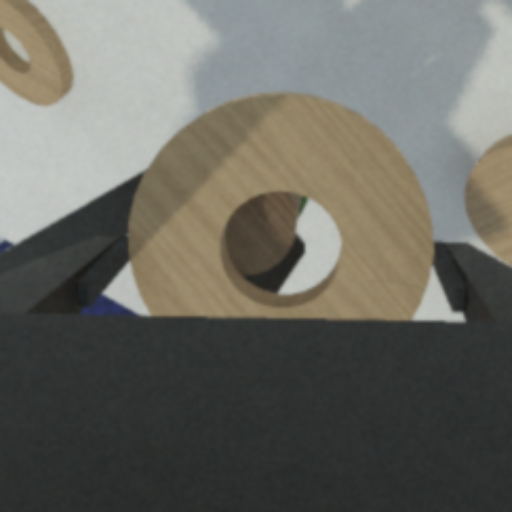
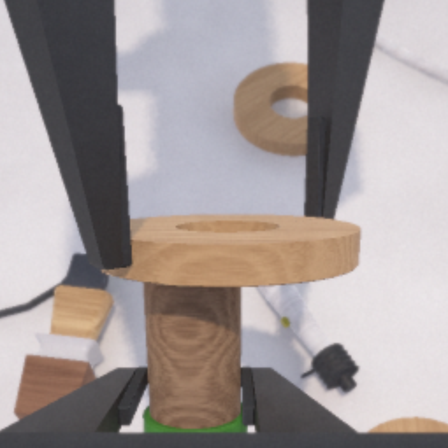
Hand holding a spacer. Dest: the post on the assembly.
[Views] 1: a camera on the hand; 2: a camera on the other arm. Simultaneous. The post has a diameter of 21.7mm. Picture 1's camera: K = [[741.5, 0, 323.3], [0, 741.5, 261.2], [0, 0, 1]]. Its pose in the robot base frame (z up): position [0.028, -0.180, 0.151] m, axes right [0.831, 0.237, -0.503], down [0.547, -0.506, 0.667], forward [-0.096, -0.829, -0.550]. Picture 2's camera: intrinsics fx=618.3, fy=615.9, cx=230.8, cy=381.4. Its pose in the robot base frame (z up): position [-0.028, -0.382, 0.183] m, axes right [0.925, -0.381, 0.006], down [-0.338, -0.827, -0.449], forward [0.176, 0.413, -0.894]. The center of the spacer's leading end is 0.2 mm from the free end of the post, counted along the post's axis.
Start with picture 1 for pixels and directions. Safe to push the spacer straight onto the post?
No. Move the spacer 8.8 mm left. Then guide it straight on.
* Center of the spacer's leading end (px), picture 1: (283, 239)
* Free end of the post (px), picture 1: (241, 223)
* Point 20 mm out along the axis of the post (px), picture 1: (228, 253)
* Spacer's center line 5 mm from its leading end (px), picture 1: (281, 246)
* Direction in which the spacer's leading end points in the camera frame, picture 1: [0.01, -0.31, 0.95]
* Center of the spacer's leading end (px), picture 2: (228, 261)
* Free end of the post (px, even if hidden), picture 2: (191, 265)
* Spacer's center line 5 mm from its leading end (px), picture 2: (227, 238)
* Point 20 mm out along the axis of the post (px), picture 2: (189, 168)
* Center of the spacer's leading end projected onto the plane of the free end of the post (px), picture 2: (228, 262)
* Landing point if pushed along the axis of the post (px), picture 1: (283, 239)

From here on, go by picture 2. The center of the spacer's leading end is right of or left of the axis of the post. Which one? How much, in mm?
Right, 8.0 mm

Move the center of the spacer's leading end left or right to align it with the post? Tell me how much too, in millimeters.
Left, 8.0 mm
